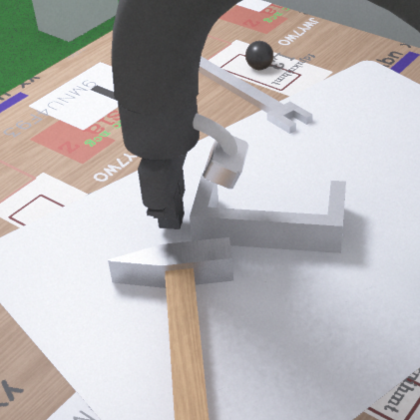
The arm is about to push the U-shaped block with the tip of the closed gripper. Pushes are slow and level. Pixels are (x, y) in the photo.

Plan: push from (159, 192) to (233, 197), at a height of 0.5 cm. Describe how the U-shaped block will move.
It slides, and turns clockwise by about 10° (seen from above).
